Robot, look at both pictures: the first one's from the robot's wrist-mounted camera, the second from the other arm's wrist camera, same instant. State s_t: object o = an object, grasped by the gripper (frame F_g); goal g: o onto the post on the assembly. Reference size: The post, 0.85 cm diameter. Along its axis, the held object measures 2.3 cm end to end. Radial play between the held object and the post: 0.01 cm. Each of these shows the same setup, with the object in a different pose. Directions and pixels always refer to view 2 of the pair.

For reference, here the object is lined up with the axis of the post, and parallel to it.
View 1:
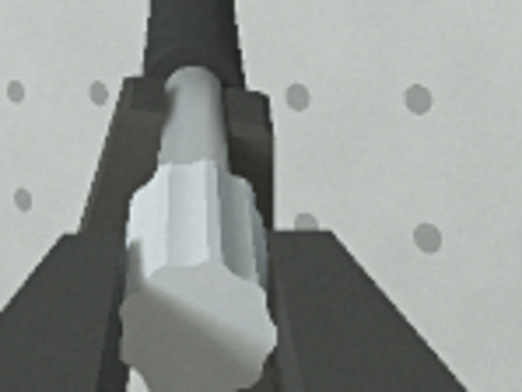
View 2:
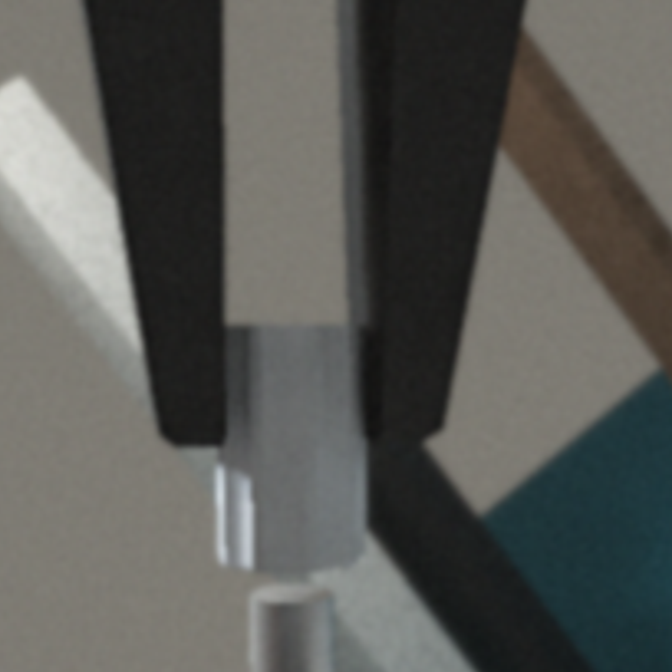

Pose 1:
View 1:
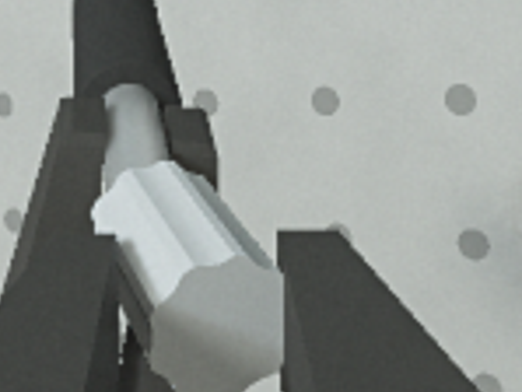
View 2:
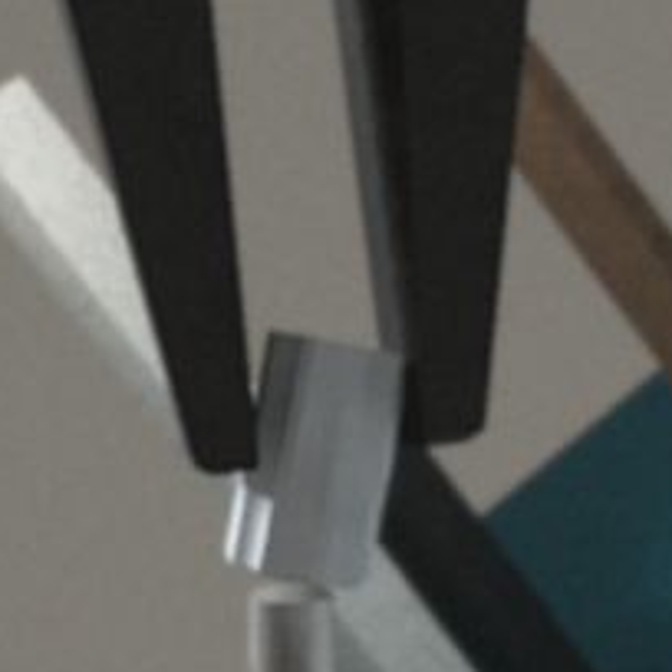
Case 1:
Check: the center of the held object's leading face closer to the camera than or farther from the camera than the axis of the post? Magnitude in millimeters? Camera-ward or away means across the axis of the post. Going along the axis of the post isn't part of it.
2 mm farther

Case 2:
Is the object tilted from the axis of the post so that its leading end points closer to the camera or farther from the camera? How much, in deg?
1.7 deg closer
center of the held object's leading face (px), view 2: (295, 569)
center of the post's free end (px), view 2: (292, 593)

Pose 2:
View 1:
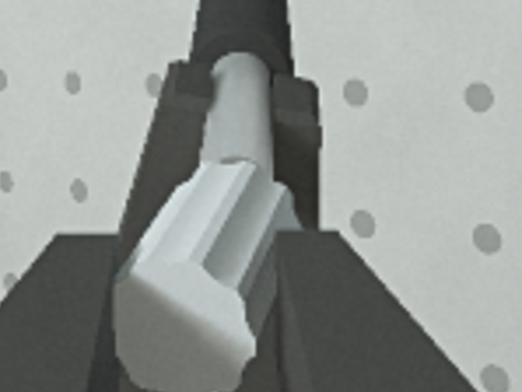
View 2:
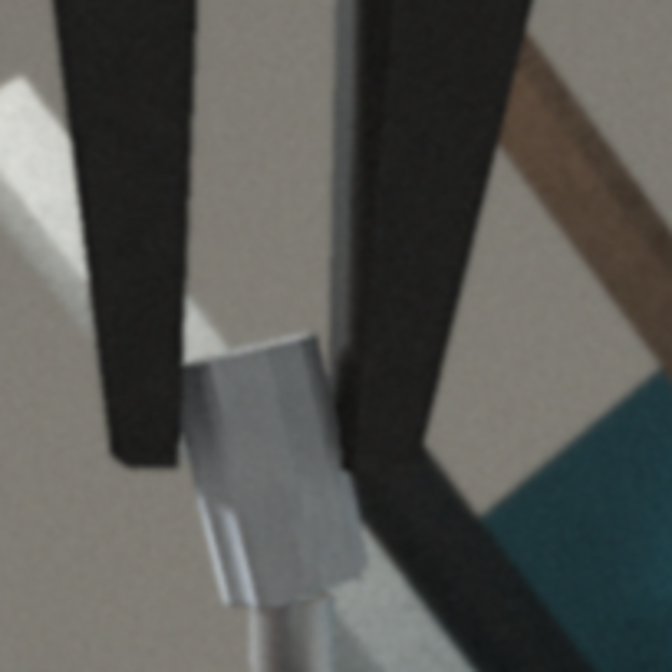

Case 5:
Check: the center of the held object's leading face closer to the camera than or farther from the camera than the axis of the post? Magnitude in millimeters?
3 mm closer

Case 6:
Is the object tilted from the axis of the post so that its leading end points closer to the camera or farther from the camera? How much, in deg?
2.1 deg farther
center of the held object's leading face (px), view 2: (296, 582)
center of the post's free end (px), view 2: (292, 593)
